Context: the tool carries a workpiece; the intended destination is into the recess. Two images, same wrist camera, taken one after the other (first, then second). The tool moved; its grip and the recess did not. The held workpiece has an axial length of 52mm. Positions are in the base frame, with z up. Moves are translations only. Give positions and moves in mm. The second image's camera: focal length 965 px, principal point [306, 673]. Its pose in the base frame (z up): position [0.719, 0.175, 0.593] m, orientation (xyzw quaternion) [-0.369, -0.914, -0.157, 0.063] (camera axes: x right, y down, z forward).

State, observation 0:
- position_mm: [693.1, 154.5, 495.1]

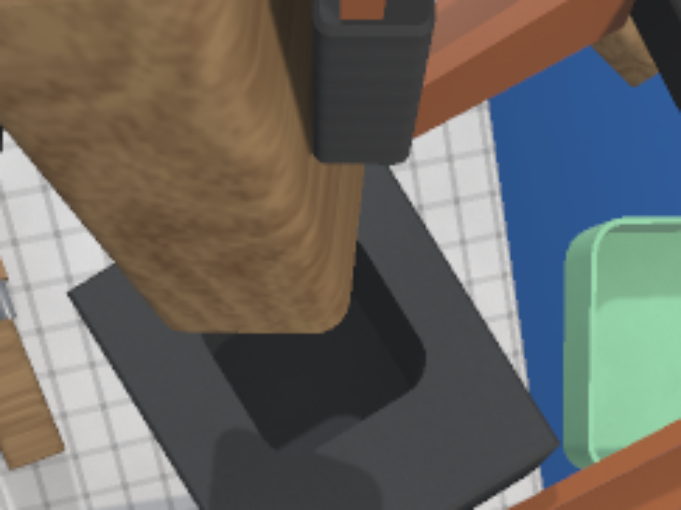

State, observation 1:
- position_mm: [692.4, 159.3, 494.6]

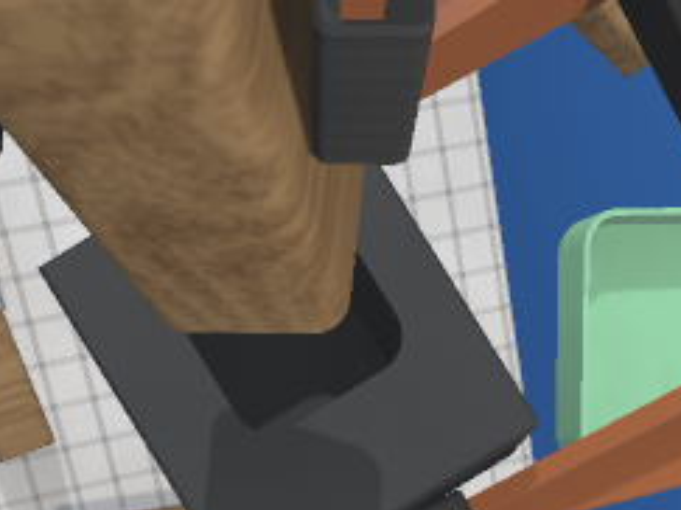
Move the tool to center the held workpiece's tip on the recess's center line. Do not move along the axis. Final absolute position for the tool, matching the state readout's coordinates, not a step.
[690.8, 161.2, 495.3]

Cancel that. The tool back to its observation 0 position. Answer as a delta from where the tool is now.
[0.7, -4.8, 0.5]

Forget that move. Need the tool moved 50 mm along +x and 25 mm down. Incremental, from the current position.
[50.0, 0.0, -25.0]
